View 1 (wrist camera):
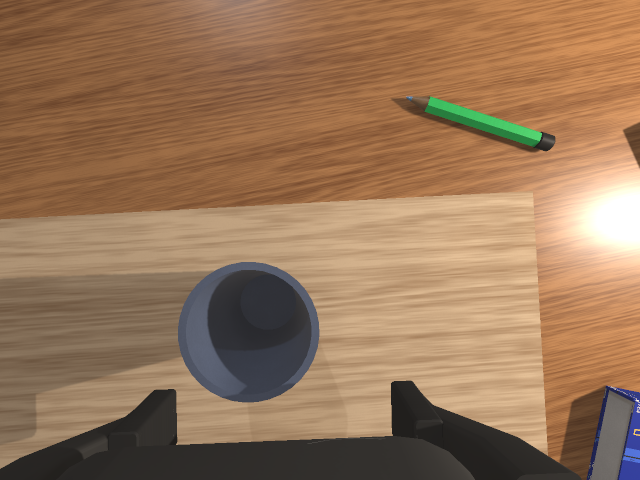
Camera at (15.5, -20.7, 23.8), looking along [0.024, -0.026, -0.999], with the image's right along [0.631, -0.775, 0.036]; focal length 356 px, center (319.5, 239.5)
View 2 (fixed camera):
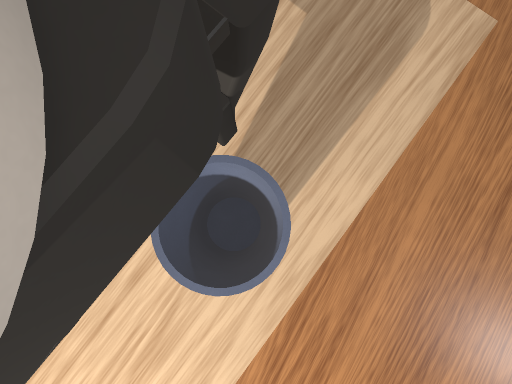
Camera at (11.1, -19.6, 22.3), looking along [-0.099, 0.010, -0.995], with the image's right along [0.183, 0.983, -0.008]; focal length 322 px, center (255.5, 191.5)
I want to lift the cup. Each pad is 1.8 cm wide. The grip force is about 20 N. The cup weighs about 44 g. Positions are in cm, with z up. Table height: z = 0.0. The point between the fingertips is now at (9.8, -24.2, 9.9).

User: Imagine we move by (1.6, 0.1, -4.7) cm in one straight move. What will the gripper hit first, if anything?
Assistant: The cup

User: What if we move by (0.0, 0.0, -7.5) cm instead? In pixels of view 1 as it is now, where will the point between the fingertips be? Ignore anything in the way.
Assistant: (293, 352)

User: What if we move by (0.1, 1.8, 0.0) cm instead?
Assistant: (250, 379)

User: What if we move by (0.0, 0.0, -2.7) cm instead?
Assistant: (288, 384)

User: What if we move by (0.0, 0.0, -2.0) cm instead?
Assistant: (288, 390)
